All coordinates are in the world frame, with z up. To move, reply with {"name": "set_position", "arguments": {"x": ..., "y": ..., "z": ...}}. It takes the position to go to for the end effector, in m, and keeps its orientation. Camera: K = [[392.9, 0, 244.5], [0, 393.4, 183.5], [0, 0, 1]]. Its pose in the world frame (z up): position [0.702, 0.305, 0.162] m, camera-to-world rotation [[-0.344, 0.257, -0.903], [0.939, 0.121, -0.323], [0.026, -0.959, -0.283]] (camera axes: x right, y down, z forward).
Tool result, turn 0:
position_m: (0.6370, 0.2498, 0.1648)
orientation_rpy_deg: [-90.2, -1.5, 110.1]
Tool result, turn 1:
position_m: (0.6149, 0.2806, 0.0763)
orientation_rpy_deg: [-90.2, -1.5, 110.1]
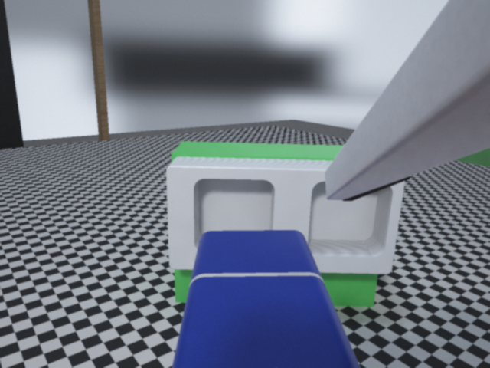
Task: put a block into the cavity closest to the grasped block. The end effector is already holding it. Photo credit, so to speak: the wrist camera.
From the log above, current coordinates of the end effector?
(0.6149, 0.2806, 0.0763)

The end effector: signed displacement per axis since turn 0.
(-0.0221, 0.0308, -0.0885)

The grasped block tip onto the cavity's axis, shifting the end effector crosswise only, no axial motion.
{"name": "set_position", "arguments": {"x": 0.6183, "y": 0.2713, "z": 0.0764}}

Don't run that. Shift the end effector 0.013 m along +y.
{"name": "set_position", "arguments": {"x": 0.6149, "y": 0.2936, "z": 0.0763}}
